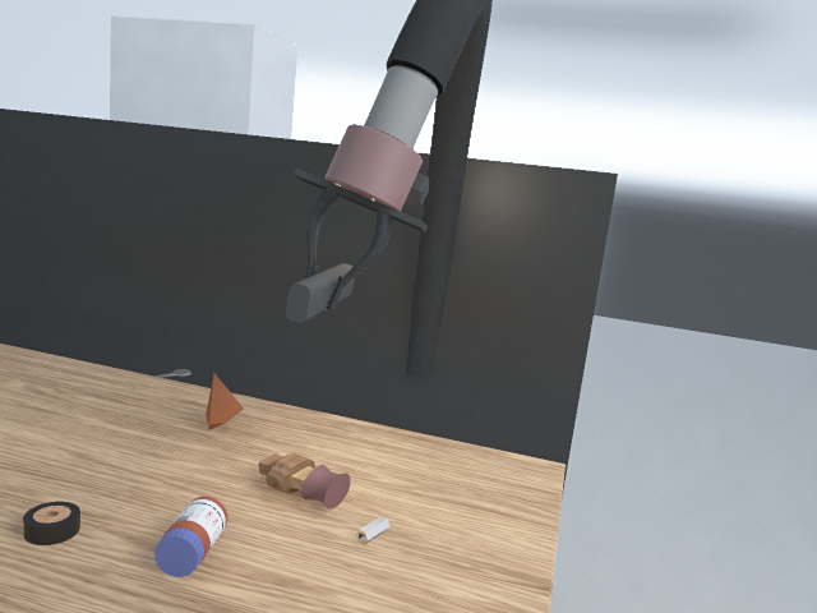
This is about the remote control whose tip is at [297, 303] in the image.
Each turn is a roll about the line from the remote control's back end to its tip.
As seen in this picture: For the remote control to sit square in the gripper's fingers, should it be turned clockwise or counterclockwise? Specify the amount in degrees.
9° clockwise
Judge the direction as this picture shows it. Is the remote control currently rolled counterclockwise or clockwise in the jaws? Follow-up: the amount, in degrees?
9° counterclockwise
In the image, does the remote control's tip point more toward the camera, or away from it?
Toward
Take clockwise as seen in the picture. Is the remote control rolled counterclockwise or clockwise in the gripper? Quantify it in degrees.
9° counterclockwise
